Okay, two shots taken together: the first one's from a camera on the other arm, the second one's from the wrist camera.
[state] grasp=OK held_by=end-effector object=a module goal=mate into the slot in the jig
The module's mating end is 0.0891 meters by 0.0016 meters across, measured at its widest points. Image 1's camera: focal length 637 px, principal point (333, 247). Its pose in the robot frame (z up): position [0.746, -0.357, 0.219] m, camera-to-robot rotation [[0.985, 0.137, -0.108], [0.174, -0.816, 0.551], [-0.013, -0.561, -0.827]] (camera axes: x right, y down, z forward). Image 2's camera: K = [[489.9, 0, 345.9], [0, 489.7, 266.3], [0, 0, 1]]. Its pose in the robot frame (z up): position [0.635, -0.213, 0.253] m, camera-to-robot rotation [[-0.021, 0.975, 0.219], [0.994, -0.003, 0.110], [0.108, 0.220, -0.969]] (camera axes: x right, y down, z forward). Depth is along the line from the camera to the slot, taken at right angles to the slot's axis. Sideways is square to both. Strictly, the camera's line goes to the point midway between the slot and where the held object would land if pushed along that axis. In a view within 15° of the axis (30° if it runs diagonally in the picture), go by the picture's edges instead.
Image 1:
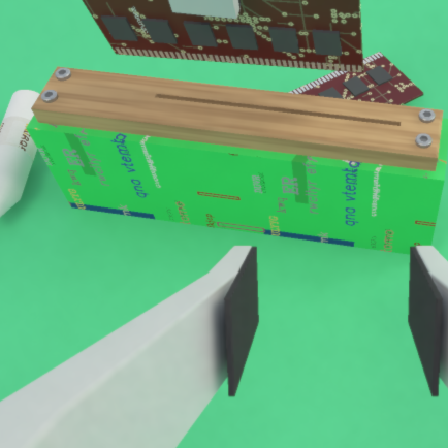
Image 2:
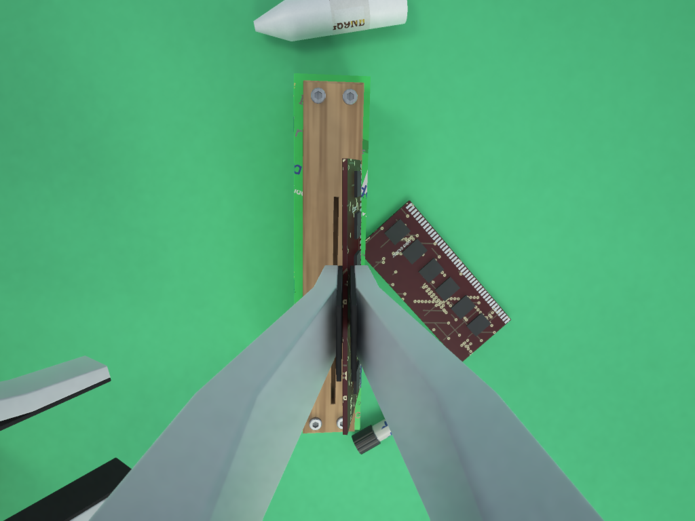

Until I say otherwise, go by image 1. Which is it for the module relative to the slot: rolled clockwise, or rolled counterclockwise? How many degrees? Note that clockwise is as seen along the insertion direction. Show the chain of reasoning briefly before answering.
Across its leading end, its midline runs from (122, 53) to (357, 70)
Matched to the slot, that would run from (122, 50) to (356, 73)
So it's rolled about 1° counterclockwise
Answer: 1 degree counterclockwise
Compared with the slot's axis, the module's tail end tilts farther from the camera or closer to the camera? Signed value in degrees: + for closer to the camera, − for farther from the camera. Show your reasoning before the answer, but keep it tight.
If it were straight, the module would be seen about 51° from end-on
It's seen about 38° from end-on
Its tail end leans 51 - 38 = 13° closer to the camera, so its leading end points farther from the camera
Answer: 13
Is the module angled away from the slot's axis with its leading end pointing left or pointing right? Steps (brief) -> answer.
Leading end at (237, 61)
20 mm back along its center line: (223, 23)
If it were straight, that would be at (228, 12)
The difference has a component of 6.4 px left
At about 3.13 px/mm, that's 6.4 / 3.13 = 2.0 mm
Its tail end leans asin(2.0 / 20) = 6° that way, so its leading end points right
Answer: Right
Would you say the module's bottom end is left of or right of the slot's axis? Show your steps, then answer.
Leading end at (237, 61), slot at (275, 109)
Gap along the axis ≈ 12.5 mm
Pushed straight in, it lands at (241, 89)
Its miss has a component of 30.6 px left
Scale that way ≈ 2.78 px/mm
Offset = 30.6 / 2.78 = 11.0 mm
Answer: Left
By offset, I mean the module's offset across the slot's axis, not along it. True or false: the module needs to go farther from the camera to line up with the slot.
False
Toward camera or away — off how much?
12.5 mm away from the camera.
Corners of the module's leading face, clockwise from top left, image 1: (122, 51), (357, 68), (356, 72), (121, 55)
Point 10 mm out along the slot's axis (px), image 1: (273, 87)
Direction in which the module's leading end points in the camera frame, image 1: [0.07, 0.34, 0.94]
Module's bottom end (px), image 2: (358, 278)
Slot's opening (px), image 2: (334, 305)
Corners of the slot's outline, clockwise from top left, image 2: (333, 201), (338, 201), (335, 400), (330, 400)
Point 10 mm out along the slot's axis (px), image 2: (336, 313)
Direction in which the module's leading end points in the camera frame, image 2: [0.14, -0.19, 0.97]
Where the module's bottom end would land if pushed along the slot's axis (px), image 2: (354, 271)
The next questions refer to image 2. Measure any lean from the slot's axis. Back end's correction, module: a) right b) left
a
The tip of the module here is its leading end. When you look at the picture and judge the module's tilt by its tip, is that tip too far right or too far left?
The tip is too far right.
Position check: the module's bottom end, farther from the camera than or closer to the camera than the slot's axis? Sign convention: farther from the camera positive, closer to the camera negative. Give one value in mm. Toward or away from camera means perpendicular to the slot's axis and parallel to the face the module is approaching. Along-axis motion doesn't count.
-10.4
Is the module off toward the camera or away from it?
toward
